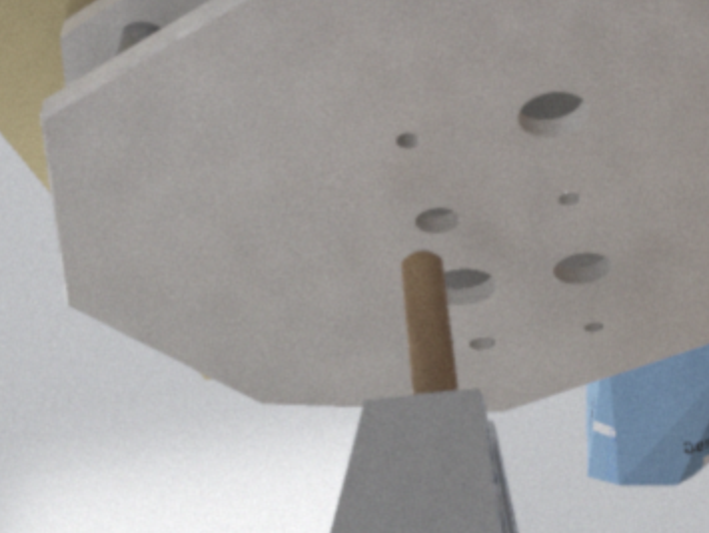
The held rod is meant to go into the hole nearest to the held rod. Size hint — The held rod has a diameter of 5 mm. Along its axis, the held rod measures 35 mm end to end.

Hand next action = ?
Tilt the held rod's back end 2° left and 2° away from the camera, pivoting on its tip. Shift the held rod 2.2 mm right. Then slide it straight in.
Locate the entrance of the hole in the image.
(437, 220)
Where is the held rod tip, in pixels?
(421, 258)
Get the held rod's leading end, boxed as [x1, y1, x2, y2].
[407, 250, 435, 266]
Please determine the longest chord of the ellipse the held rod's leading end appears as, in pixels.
28 px
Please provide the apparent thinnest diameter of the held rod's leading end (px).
16 px
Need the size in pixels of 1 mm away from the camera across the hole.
4.8
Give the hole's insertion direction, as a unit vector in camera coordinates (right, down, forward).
[-0.04, -0.74, 0.67]
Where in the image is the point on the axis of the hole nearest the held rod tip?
(439, 255)
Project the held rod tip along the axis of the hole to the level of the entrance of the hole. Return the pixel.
(419, 224)
